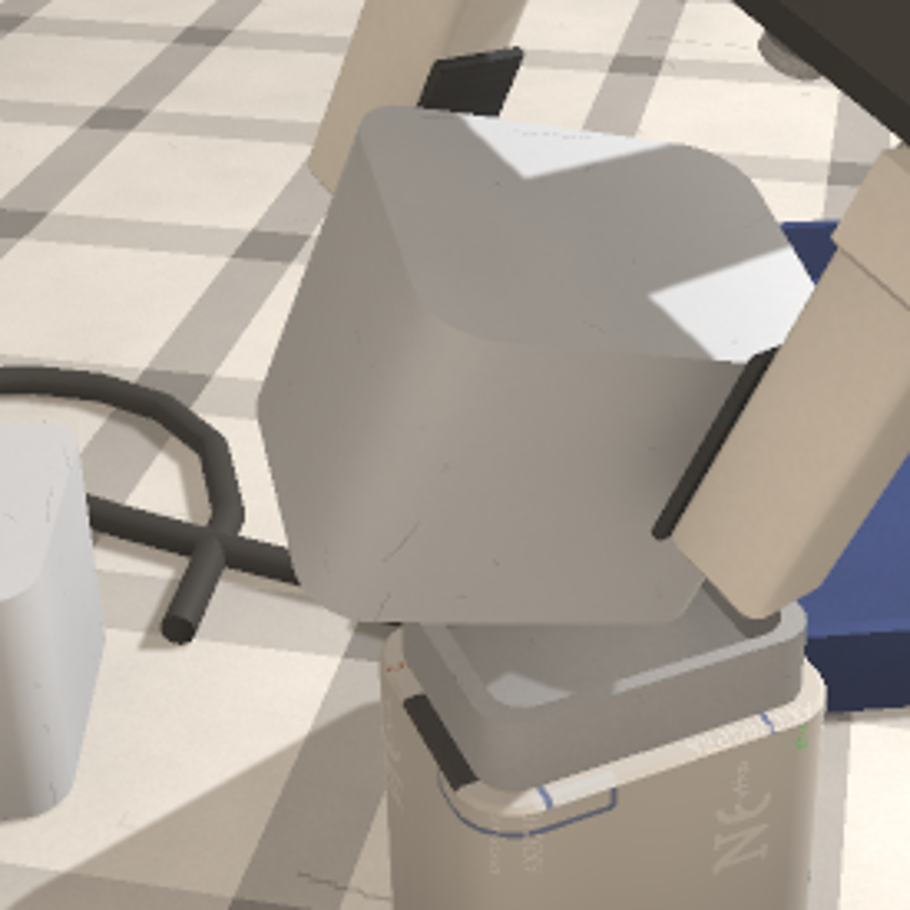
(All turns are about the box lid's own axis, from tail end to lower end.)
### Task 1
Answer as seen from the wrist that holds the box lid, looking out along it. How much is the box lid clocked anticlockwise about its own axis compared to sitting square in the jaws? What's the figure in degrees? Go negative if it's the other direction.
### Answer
-26.0
